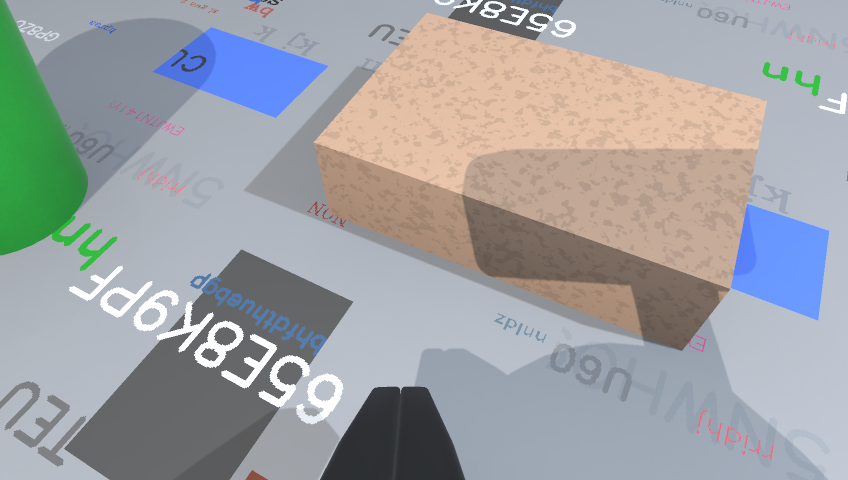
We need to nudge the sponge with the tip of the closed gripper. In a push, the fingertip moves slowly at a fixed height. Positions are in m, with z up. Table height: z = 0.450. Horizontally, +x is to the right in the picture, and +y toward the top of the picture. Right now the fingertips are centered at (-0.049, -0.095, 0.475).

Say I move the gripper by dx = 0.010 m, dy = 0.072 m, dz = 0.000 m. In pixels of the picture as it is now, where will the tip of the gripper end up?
(443, 145)

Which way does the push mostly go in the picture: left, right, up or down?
up

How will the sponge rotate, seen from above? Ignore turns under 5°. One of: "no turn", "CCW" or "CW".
CW

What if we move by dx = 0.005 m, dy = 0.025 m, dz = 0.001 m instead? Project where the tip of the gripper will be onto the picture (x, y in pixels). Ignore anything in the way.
(424, 291)
